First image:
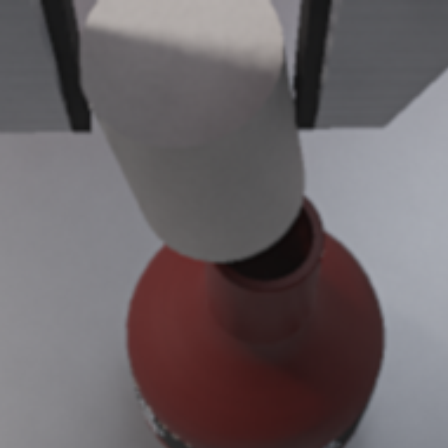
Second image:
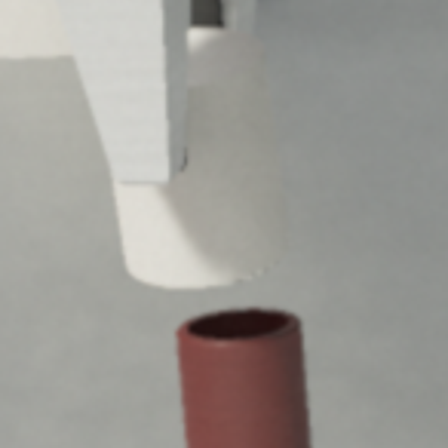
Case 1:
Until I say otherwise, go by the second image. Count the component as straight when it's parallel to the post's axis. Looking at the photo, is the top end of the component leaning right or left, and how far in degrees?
Left, 3°
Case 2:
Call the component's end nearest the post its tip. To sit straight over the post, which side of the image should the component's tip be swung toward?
Left
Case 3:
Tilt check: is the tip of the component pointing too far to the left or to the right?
right
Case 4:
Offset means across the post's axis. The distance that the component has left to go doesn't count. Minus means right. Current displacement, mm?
2.6 mm
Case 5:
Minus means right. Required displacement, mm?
-2.6 mm
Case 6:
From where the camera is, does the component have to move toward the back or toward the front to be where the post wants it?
back
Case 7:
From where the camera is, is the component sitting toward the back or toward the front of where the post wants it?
front
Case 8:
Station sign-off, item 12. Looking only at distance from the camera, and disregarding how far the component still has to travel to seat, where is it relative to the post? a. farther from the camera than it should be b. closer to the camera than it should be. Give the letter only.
b
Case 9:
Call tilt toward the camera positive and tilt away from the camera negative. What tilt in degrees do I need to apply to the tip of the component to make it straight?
+8°
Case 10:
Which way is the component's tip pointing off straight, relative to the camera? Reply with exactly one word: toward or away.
away
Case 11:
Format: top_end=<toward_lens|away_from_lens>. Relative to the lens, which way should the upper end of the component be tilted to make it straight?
top_end=away_from_lens
